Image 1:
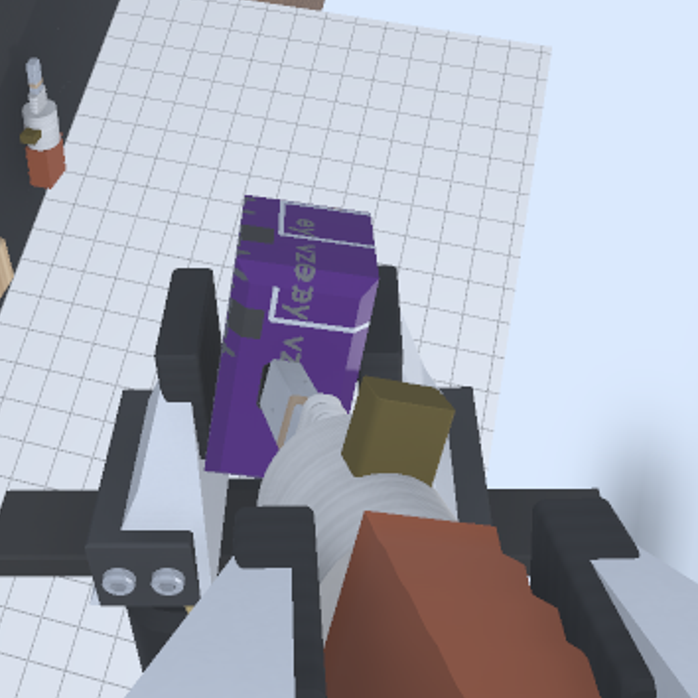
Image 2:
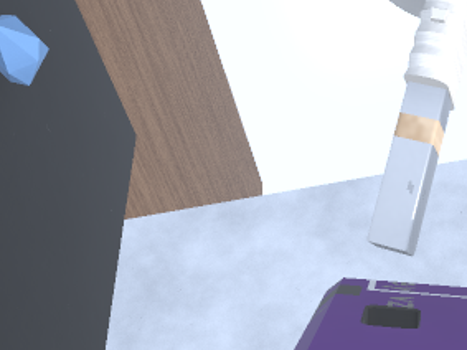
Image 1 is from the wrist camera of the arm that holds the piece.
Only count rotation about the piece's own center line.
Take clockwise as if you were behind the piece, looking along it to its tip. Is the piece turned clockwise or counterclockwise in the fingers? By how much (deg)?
16° clockwise
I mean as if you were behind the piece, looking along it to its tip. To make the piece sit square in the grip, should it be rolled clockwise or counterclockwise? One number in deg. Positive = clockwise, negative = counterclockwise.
-16
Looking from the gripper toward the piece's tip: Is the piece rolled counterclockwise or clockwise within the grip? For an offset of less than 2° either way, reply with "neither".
clockwise
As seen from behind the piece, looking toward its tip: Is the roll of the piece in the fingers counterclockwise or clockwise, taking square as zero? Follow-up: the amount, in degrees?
16° clockwise
